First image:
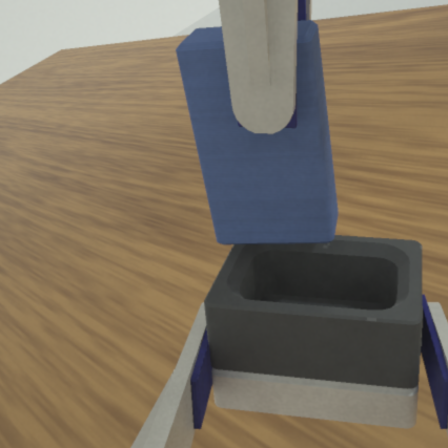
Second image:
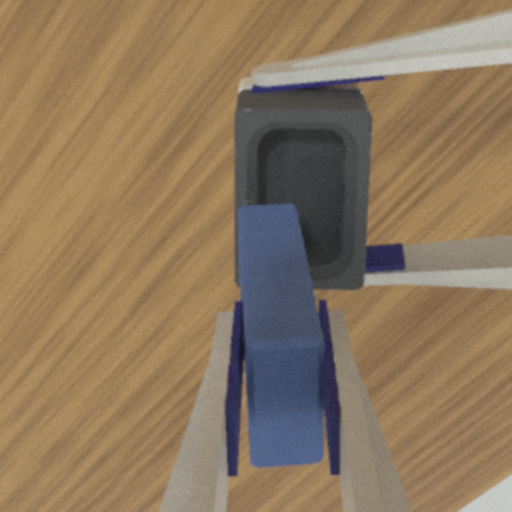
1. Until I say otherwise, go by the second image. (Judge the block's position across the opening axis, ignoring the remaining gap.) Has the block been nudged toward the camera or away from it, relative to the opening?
Away from it

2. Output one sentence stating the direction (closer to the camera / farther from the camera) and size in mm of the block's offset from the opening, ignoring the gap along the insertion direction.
The block is 8 mm farther from the camera.

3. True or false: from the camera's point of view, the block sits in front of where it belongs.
False

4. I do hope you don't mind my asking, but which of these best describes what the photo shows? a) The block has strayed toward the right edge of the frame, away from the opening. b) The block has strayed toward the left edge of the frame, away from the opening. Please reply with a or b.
b

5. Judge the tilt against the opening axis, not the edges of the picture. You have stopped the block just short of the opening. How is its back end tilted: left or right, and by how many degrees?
Right, 4.0°

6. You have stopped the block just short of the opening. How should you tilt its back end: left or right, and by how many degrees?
Left, 4.0°

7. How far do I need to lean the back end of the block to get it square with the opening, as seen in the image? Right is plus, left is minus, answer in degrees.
-4.0°

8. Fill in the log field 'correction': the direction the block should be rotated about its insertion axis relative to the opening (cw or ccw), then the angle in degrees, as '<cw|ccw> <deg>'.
cw 1.8

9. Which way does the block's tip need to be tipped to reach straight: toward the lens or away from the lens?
Away from the lens, by 4.7°.
